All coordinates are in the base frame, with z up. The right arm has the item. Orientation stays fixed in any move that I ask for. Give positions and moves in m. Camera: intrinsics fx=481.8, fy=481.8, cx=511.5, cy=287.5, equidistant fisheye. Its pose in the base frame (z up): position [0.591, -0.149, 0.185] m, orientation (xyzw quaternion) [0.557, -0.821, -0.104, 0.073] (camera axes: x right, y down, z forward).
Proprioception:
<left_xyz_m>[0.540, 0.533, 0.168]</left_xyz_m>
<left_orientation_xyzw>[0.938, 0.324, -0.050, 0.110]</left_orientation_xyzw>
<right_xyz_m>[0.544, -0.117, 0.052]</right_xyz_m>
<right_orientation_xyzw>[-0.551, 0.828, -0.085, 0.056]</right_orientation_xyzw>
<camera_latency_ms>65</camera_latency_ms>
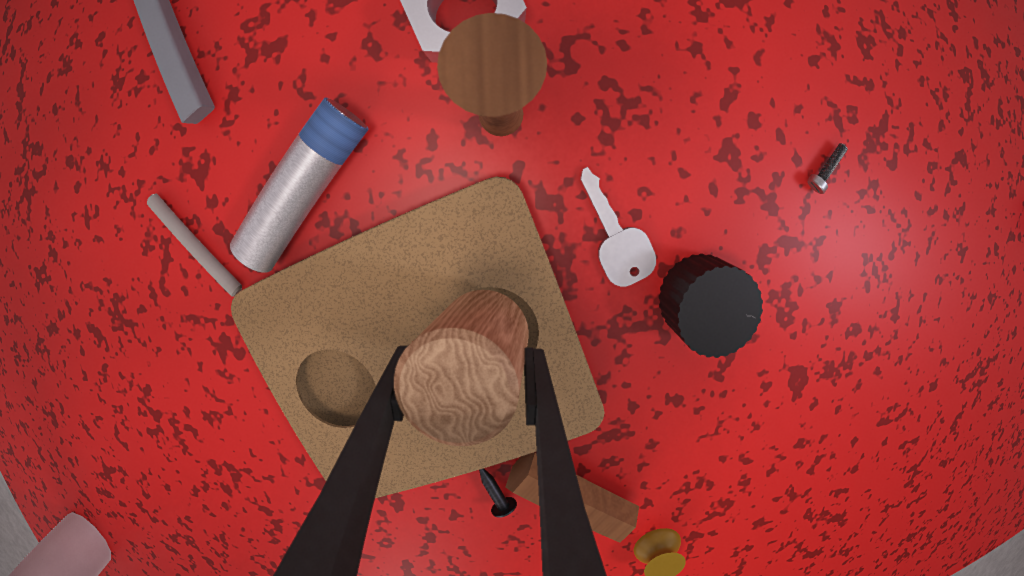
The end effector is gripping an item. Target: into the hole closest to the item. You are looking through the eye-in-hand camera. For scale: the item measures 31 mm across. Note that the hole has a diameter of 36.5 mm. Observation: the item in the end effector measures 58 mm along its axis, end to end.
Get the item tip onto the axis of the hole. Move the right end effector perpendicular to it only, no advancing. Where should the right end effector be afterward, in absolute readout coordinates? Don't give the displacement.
[0.539, -0.117, 0.052]
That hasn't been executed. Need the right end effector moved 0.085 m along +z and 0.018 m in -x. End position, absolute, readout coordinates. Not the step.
[0.526, -0.117, 0.137]
